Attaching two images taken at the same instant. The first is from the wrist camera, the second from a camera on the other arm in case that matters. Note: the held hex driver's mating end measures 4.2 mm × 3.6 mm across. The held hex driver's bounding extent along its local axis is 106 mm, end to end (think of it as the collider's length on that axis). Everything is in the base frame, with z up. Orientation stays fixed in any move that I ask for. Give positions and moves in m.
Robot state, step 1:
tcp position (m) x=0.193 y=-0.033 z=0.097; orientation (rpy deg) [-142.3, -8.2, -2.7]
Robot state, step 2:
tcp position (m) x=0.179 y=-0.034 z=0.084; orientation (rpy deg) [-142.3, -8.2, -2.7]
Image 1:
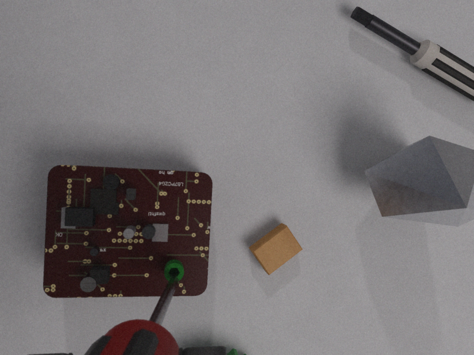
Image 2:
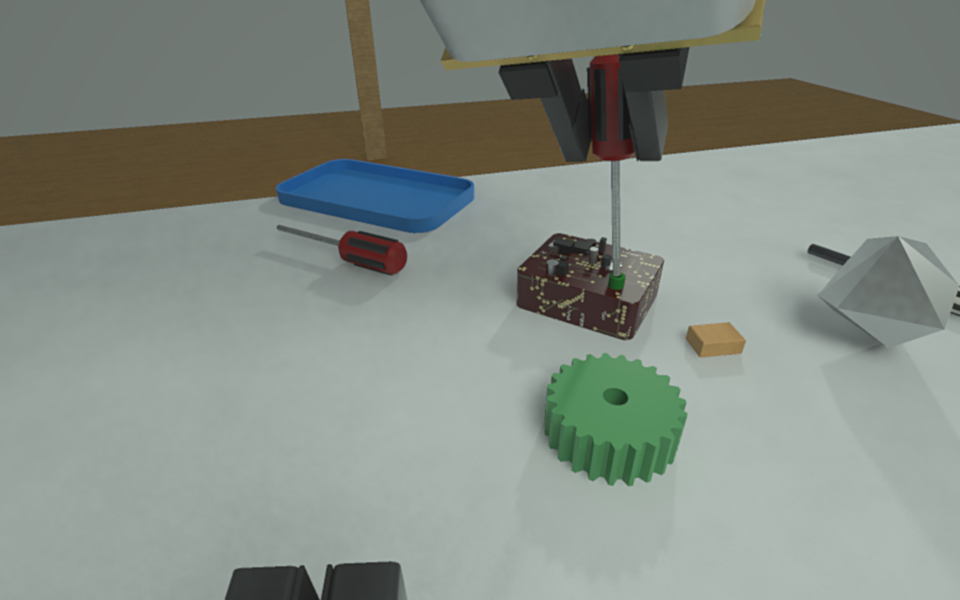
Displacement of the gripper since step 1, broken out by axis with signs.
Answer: x=-0.014 y=-0.001 z=-0.013
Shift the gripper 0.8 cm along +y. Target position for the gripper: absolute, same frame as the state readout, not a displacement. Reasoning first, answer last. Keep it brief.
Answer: Now at x=0.179 y=-0.034 z=0.084
Move by x=0.000 y=0.008 z=0.000
x: 0.179 + 0.000 = 0.179
y: -0.034 + 0.008 = -0.026
z: 0.084 + 0.000 = 0.084
Answer: x=0.179 y=-0.026 z=0.084
